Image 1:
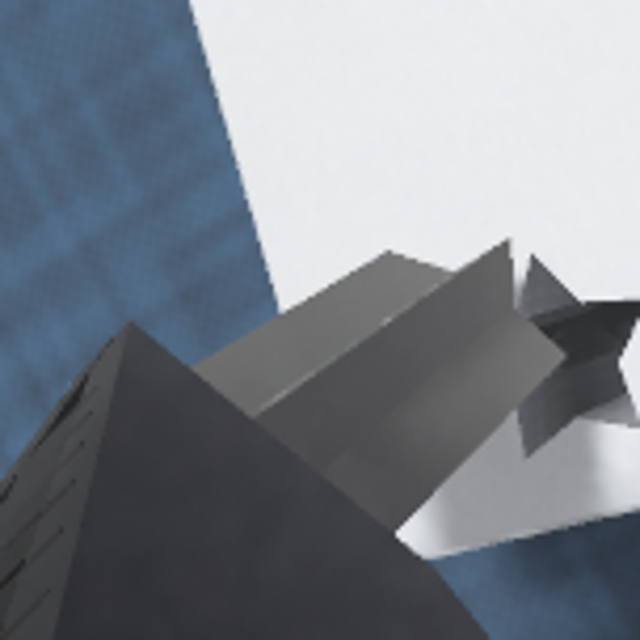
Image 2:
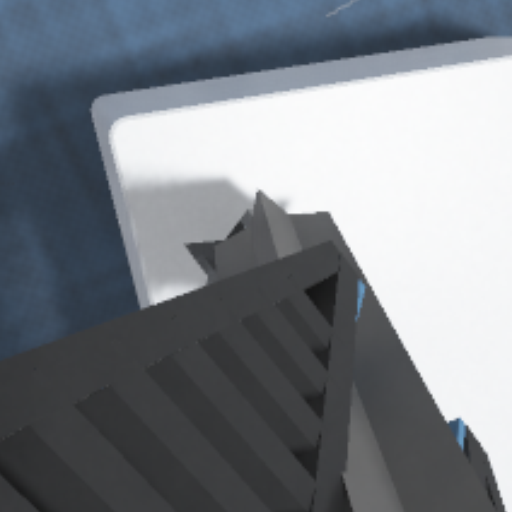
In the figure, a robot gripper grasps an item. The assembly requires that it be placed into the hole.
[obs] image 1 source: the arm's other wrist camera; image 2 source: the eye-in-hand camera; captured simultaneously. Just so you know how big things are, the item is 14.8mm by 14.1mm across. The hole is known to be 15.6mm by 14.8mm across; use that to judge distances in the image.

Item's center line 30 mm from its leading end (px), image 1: (319, 447)
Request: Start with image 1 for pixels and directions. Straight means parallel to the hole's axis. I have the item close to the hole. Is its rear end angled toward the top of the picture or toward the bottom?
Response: Bottom
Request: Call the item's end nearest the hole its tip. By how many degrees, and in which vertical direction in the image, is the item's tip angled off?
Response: 8° up
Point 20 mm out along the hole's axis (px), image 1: (471, 393)
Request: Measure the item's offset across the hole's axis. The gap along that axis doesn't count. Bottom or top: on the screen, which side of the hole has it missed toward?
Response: top
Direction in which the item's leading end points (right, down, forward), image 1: [0.29, -0.36, 0.89]
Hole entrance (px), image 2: (241, 269)
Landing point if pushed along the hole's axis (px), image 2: (265, 235)
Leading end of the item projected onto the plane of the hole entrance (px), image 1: (499, 320)
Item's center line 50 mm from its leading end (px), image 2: (319, 382)
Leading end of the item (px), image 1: (462, 331)
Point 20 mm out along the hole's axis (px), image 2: (271, 303)
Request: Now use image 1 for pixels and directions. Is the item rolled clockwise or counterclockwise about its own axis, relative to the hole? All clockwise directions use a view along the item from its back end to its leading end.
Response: Counterclockwise
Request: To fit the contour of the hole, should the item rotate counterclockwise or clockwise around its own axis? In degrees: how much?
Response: Clockwise, 26 degrees
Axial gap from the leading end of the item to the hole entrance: 8 mm
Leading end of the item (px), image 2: (278, 246)
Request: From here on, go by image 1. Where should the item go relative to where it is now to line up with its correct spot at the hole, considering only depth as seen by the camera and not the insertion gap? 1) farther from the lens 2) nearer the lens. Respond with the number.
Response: 2
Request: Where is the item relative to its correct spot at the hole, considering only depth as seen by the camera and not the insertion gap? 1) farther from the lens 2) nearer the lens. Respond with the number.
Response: 1
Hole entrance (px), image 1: (560, 359)
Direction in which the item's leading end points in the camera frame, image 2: [-0.25, -0.37, 0.90]
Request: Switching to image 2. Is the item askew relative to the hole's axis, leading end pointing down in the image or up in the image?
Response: Up
